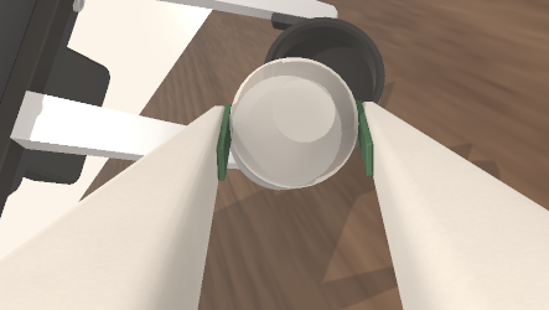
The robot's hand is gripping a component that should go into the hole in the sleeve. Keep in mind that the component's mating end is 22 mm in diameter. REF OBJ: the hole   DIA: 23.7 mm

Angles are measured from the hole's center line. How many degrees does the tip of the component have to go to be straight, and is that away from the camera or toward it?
6°, toward the camera
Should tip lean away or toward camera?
toward
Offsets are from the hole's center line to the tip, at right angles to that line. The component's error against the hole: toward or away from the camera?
Toward
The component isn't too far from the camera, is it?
No, it isn't.
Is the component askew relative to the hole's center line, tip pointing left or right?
left
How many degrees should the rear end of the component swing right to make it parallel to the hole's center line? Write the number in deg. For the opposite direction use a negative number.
-8
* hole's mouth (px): (323, 73)
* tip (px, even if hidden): (280, 137)
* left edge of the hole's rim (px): (271, 73)
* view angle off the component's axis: 10 deg
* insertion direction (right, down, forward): [0.03, 0.37, 0.93]
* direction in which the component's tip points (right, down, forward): [-0.11, 0.28, 0.95]
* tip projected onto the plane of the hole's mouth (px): (281, 147)
